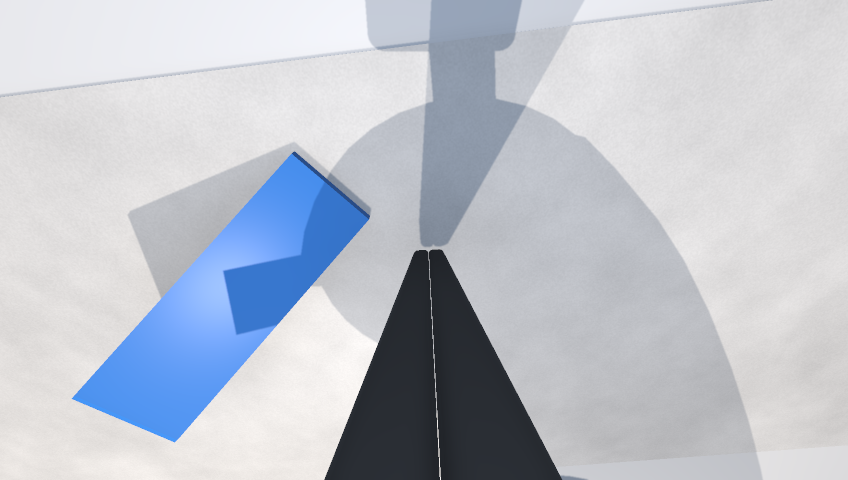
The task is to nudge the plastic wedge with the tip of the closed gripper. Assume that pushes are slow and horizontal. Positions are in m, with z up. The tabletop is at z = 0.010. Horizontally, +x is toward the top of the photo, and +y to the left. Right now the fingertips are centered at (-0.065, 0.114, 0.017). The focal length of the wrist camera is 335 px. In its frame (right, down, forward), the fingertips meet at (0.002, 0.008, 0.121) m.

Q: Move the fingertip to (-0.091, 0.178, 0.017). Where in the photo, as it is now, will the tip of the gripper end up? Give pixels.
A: (266, 319)

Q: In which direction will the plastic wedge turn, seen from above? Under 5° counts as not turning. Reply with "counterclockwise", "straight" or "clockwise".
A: straight
